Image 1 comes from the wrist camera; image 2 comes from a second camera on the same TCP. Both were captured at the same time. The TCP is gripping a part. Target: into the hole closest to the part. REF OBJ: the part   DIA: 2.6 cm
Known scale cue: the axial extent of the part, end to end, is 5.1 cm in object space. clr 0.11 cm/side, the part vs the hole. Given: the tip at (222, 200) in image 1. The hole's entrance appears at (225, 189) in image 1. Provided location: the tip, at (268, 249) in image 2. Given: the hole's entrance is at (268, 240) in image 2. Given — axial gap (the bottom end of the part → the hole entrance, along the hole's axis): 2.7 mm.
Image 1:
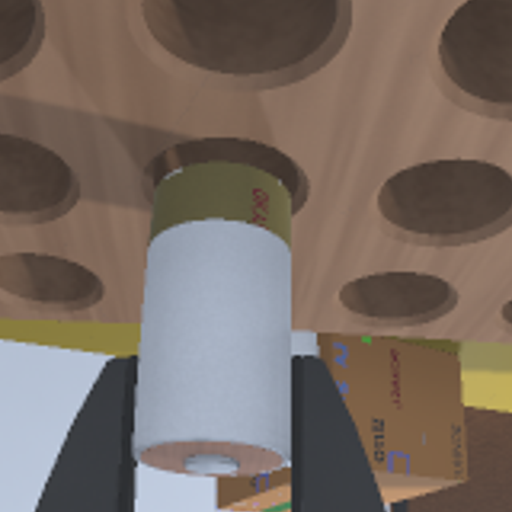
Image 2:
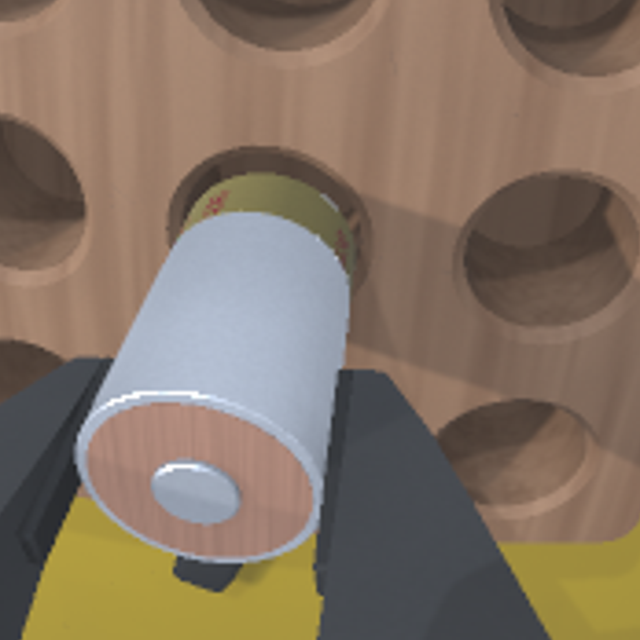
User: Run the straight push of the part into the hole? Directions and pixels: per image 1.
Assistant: Yes. It's lined up and straight, so guide it straight in.
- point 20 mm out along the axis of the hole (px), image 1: (220, 281)
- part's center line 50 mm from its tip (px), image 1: (211, 460)
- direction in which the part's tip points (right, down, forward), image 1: [0.00, -0.94, 0.33]
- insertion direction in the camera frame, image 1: [0.01, -0.94, 0.33]
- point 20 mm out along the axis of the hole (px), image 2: (246, 313)
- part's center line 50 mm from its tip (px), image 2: (197, 488)
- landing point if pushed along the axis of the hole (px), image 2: (271, 240)
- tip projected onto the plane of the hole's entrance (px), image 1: (222, 189)

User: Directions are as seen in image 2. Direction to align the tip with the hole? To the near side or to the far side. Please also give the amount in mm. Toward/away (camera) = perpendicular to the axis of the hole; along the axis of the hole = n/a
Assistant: far side, 0.1 mm
